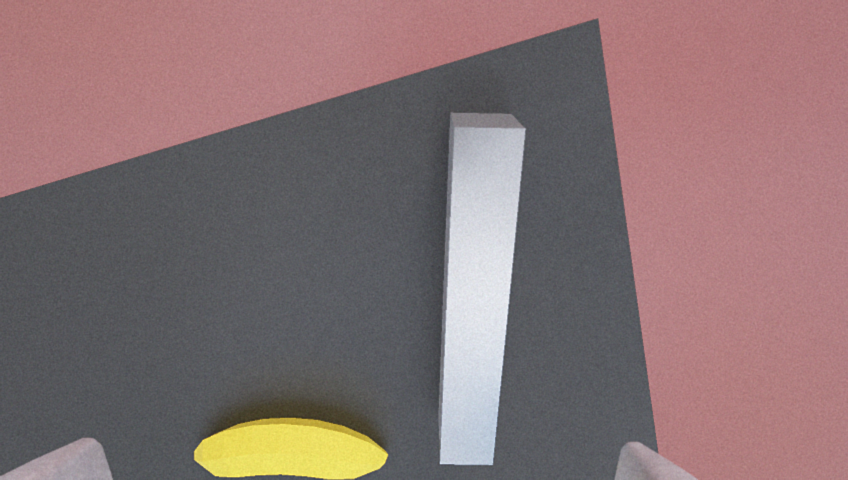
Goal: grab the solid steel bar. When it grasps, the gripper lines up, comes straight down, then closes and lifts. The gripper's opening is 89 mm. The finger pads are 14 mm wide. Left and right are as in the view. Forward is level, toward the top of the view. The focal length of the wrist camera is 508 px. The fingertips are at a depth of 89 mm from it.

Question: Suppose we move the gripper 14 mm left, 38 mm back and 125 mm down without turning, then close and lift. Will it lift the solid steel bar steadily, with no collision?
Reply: No.

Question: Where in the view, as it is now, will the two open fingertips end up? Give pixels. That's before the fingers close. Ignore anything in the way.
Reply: (263, 299) and (469, 301)

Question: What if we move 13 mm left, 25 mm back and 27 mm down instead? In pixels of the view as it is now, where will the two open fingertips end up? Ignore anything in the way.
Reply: (142, 455) and (508, 458)

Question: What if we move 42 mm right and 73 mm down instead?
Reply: (382, 275) and (672, 278)
